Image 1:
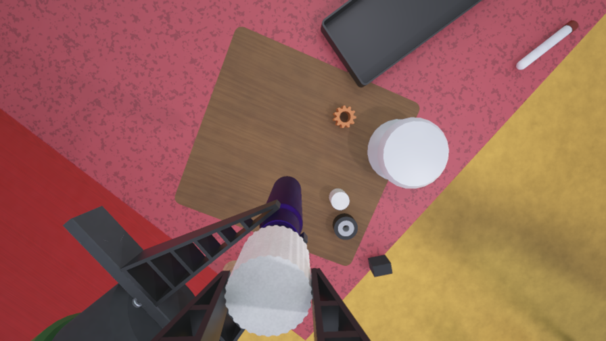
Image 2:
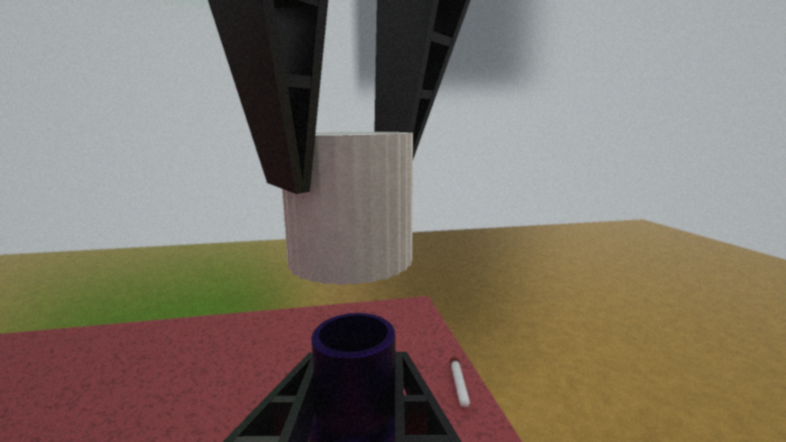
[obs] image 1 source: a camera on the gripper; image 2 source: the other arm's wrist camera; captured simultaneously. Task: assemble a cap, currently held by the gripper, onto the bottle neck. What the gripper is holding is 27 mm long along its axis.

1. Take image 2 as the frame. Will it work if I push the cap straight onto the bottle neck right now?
Yes. It's lined up and straight, so guide it straight on.
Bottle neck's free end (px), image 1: (278, 240)
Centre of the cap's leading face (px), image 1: (275, 257)
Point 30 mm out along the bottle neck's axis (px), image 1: (272, 273)
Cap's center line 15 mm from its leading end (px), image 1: (272, 276)
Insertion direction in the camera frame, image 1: [-0.03, -0.14, 0.99]
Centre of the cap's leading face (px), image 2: (351, 259)
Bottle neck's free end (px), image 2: (353, 332)
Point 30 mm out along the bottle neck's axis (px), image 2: (349, 203)
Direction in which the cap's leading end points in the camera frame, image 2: [0.00, 0.97, 0.24]
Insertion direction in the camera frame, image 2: [0.00, 0.97, 0.24]
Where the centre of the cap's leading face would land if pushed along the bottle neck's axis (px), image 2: (353, 332)
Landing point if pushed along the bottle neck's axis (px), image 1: (278, 240)
